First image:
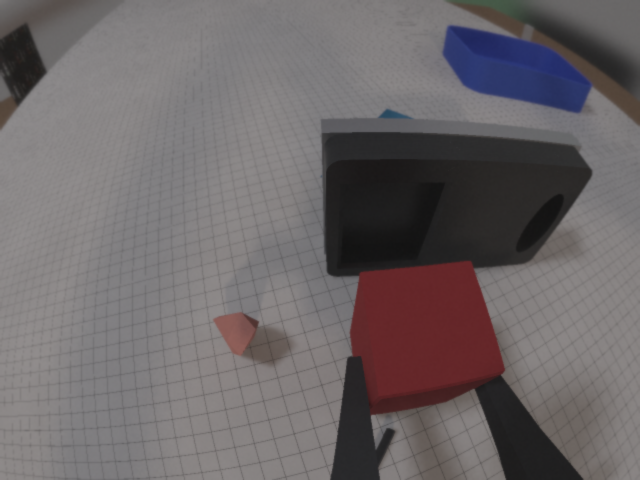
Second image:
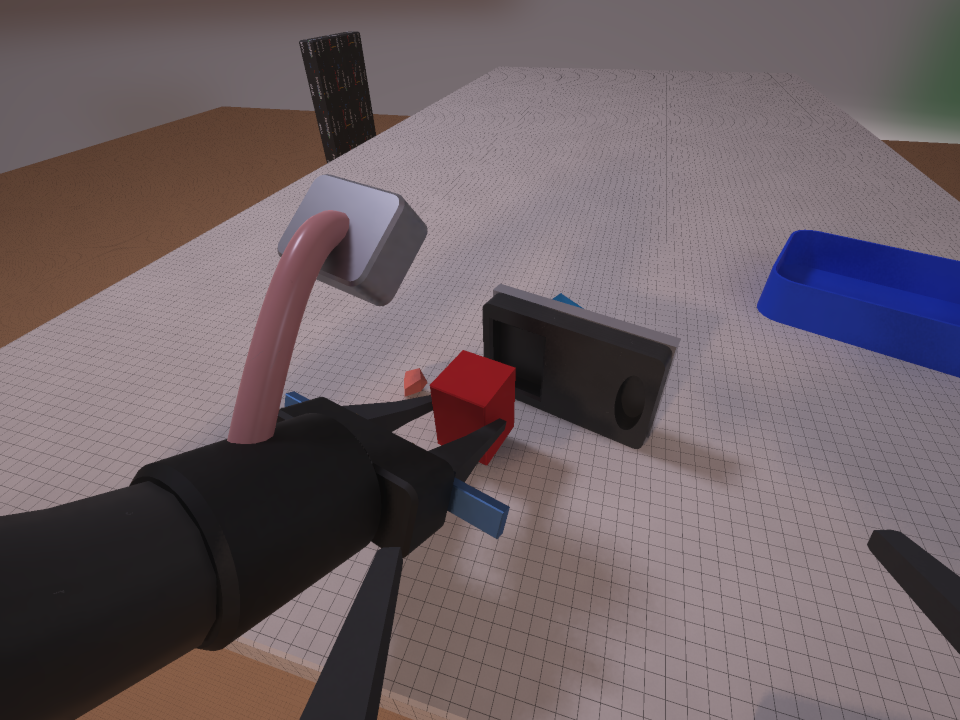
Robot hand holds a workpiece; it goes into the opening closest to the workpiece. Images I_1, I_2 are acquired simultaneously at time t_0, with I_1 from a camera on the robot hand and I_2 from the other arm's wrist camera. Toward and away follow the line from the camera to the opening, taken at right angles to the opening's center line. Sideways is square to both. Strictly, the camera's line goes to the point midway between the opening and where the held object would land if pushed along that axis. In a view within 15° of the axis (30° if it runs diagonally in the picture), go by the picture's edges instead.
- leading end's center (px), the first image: (402, 301)
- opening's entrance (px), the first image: (388, 231)
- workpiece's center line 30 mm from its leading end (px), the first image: (417, 379)
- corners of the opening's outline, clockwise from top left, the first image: (345, 187), (446, 186), (417, 262), (341, 266)
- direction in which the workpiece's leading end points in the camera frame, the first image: [-0.08, -0.79, 0.60]
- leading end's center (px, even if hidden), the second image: (489, 388)
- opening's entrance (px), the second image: (515, 361)
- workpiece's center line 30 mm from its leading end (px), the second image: (465, 418)
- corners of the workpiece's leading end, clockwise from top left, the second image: (464, 350), (514, 367), (513, 424), (468, 406)
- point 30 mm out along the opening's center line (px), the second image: (493, 386)
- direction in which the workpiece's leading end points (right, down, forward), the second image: [0.49, -0.57, 0.66]
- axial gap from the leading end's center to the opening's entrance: 34.2 mm
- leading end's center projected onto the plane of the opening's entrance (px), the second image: (515, 359)
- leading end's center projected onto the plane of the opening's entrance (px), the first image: (388, 229)
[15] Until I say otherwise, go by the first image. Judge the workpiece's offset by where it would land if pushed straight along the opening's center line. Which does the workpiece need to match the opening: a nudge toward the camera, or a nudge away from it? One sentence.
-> It needs a nudge away from the camera.
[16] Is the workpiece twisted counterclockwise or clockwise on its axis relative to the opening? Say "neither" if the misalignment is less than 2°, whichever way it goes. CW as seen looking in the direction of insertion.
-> neither
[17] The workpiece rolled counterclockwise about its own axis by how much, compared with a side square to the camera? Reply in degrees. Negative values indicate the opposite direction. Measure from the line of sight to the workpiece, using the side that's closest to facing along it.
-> -16
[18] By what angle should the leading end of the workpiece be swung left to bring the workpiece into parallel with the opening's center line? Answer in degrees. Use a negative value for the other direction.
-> -3
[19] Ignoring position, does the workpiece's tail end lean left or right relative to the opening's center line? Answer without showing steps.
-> right
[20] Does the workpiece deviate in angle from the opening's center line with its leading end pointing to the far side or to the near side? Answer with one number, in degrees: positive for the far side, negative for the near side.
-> -1
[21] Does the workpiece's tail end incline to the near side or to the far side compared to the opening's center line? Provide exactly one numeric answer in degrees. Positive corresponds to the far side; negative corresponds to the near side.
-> 1
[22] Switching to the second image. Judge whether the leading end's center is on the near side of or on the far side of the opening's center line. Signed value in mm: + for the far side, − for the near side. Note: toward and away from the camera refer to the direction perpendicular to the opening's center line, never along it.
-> -1.2
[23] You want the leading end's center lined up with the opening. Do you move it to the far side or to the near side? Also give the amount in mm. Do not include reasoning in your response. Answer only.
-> far side, 1.2 mm
